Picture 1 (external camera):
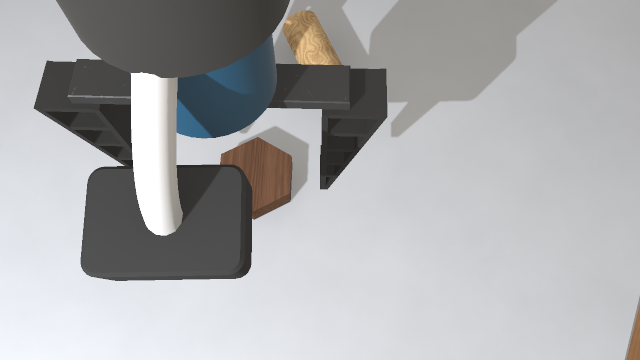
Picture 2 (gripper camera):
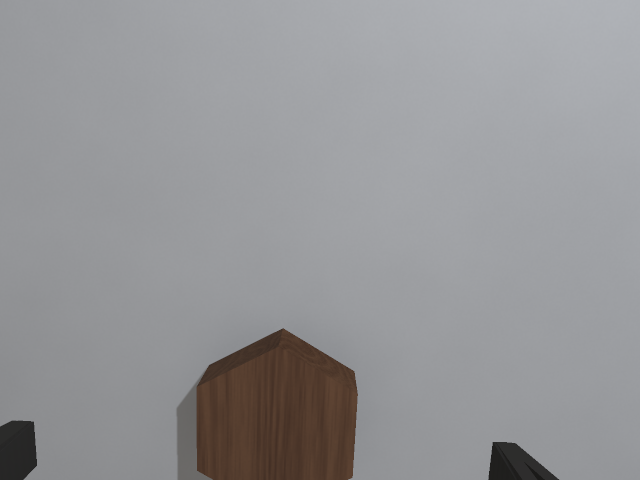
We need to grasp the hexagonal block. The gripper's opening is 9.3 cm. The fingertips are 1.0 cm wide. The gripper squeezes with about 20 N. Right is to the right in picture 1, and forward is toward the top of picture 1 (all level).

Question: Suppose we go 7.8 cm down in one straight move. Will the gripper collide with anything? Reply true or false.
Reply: true
